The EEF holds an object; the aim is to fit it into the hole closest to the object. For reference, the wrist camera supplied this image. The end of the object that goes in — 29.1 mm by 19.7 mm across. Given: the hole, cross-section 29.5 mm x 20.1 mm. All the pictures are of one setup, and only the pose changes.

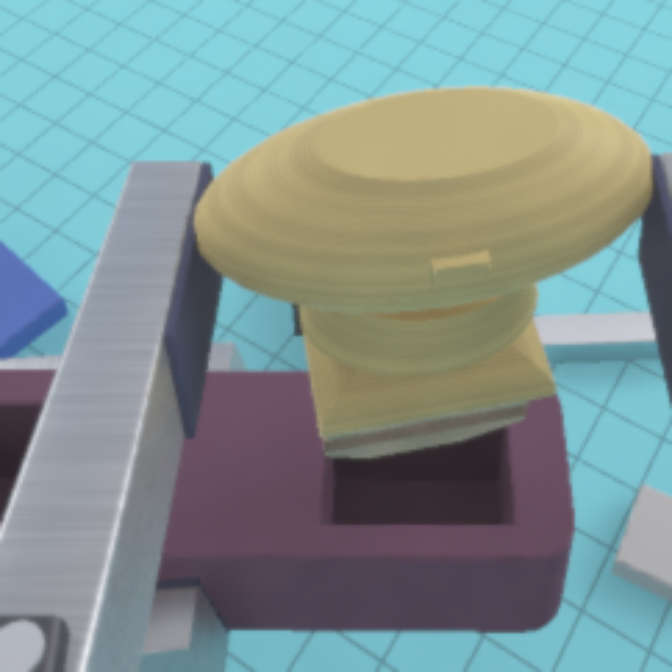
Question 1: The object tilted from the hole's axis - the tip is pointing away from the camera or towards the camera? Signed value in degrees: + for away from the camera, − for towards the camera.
6
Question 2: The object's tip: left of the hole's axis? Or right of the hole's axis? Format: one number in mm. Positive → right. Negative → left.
-2
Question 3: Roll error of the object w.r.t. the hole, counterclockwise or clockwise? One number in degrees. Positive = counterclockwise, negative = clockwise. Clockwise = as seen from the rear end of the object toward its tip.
13
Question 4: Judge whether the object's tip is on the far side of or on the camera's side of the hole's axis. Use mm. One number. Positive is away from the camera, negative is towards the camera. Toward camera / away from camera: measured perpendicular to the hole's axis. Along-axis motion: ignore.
2
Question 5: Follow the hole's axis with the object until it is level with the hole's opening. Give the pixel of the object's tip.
(406, 451)
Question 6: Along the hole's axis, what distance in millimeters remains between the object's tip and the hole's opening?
9 mm

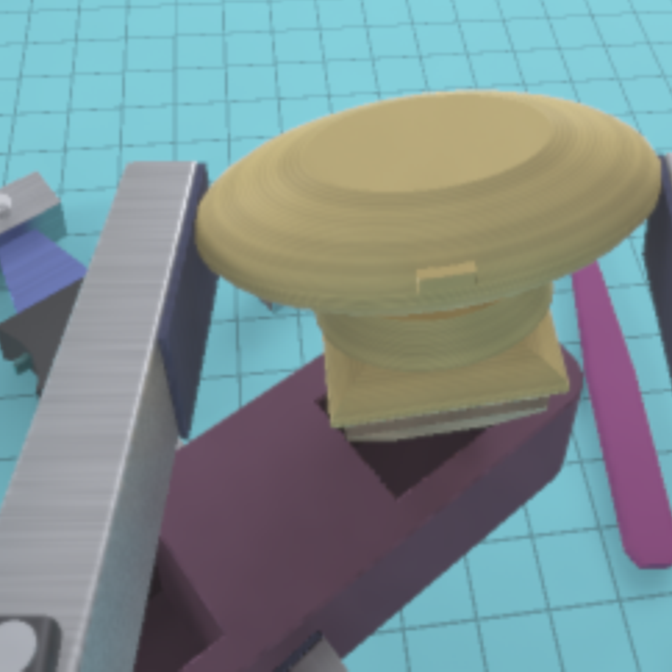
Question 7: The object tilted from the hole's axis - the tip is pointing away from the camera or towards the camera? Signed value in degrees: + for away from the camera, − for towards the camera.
8
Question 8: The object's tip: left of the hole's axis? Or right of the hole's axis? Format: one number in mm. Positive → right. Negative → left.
2
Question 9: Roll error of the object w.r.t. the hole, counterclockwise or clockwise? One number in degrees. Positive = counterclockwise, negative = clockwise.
-32
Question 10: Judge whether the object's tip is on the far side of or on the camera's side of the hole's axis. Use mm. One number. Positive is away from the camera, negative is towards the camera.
-2
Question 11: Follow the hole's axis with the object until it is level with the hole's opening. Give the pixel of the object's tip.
(438, 406)
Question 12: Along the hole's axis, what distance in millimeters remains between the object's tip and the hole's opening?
2 mm

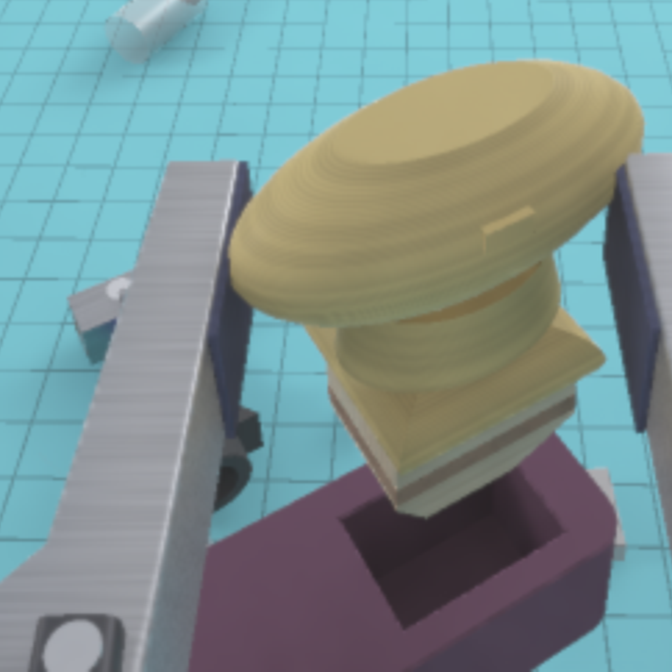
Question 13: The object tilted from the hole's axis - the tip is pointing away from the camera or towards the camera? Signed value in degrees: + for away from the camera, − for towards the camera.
0
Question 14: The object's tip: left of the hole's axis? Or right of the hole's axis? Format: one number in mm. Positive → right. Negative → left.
0
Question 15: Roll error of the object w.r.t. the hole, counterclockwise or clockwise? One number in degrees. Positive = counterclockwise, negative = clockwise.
0
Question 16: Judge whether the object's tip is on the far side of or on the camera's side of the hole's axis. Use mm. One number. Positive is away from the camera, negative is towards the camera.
0
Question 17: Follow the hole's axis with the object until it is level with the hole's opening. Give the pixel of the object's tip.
(452, 524)
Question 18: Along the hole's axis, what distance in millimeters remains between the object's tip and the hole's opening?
15 mm
